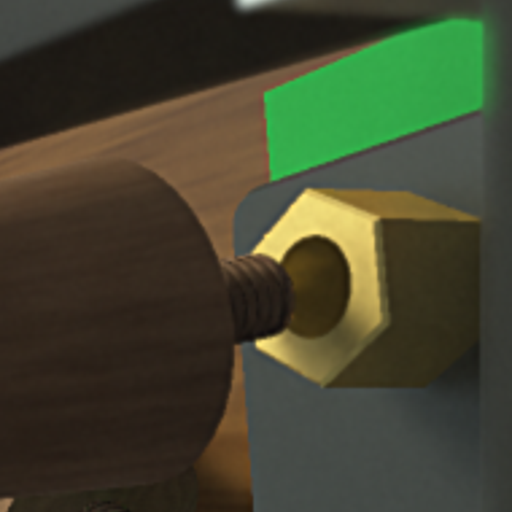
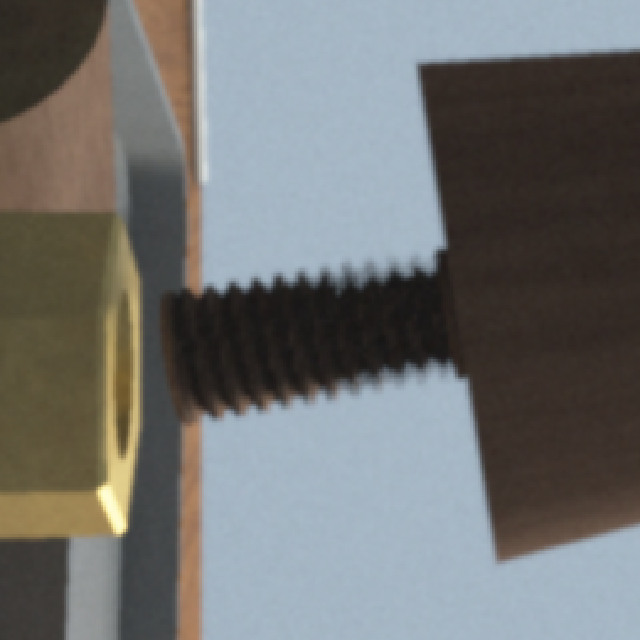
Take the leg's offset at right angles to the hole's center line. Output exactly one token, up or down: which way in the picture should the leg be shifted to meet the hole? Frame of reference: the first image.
up
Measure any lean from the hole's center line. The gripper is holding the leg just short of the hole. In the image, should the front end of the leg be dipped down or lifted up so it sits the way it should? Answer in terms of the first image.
down
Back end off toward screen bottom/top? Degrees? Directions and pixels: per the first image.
Toward screen bottom, 9°
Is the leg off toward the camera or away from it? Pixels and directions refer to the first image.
away
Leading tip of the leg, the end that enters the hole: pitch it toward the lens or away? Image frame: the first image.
Toward the lens
